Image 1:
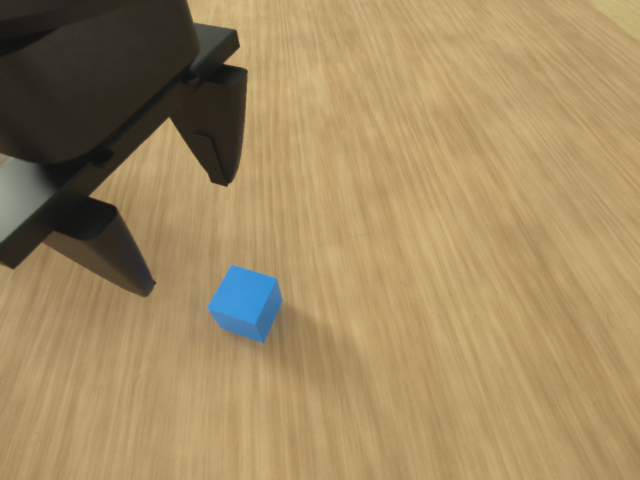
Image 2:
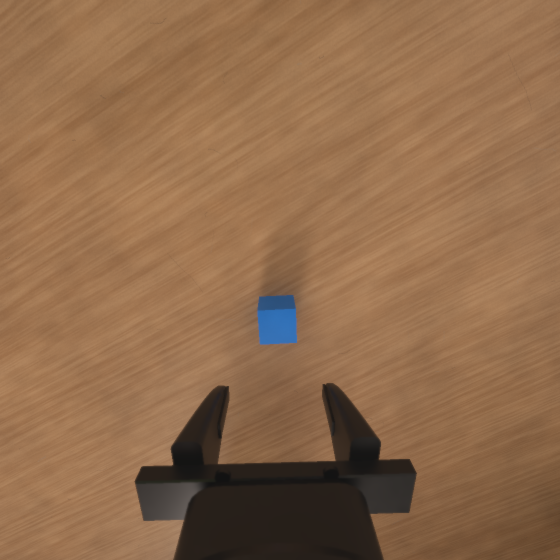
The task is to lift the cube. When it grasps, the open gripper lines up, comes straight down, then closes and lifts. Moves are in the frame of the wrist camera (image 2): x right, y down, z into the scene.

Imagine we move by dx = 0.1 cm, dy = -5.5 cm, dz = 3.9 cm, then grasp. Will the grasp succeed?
No.

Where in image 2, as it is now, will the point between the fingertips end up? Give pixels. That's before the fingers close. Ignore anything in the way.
(277, 280)

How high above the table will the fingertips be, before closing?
0.8 cm
